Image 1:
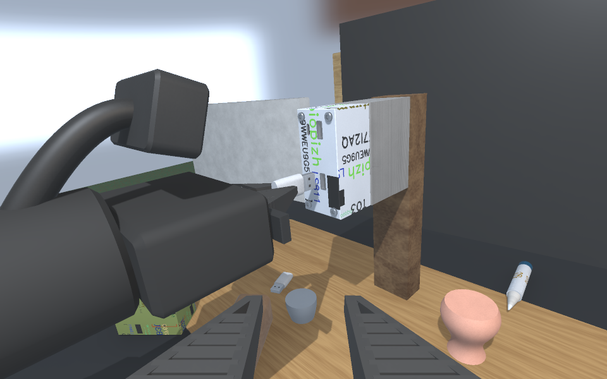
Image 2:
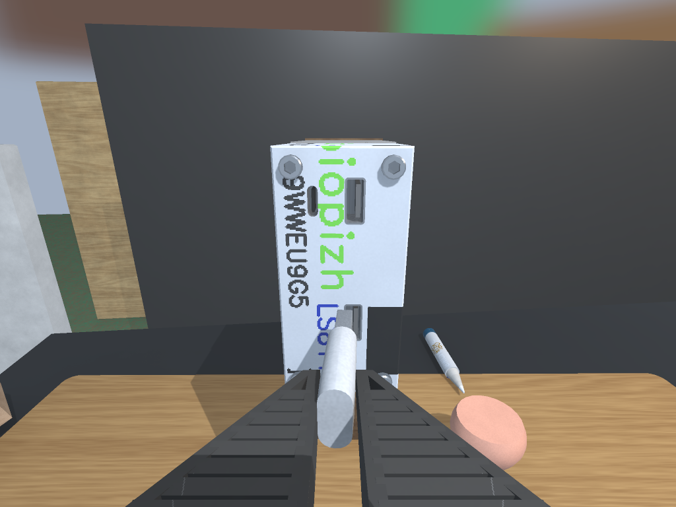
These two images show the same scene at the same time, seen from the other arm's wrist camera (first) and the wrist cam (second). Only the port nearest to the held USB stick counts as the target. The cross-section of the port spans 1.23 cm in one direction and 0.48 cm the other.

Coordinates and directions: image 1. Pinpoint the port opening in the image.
[322, 181]
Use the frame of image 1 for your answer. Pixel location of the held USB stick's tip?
[313, 180]
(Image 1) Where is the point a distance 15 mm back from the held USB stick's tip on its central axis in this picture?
[297, 184]
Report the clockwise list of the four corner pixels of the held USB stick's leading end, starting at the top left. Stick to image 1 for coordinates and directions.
[310, 171], [314, 172], [315, 188], [311, 187]
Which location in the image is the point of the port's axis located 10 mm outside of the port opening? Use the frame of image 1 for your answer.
[313, 185]
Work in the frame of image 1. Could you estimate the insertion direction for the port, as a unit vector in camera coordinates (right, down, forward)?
[0.74, -0.26, 0.62]
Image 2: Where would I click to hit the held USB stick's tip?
[344, 327]
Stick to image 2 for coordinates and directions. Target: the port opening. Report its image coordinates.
[353, 322]
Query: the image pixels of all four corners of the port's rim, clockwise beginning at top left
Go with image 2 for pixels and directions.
[345, 305], [360, 305], [360, 339], [345, 339]
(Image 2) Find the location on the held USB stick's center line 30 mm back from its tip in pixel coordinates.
[336, 401]
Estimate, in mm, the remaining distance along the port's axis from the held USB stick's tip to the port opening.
7.4 mm
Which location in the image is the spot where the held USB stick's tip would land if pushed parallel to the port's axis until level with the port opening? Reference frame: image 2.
[344, 315]
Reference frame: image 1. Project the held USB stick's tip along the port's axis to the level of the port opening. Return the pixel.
[320, 177]
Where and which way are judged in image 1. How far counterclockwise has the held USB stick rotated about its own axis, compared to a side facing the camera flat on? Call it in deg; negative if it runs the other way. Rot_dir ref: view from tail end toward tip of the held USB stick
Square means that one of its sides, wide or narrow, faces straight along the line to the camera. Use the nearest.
-21
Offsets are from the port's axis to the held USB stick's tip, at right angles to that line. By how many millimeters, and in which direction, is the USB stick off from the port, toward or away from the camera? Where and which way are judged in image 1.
1.4 mm away from the camera
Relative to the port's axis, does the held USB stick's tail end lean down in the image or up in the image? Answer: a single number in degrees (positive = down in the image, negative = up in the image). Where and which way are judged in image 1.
-1
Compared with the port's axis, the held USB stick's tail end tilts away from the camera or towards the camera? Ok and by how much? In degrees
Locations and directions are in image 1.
Away, 3 degrees
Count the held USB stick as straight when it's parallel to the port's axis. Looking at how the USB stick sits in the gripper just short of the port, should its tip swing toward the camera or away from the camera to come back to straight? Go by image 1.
Its tip should swing 3° away from the camera.
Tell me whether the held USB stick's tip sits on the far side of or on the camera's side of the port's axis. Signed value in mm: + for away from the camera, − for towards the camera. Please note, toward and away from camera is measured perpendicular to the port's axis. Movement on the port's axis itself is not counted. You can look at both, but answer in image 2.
-2.9
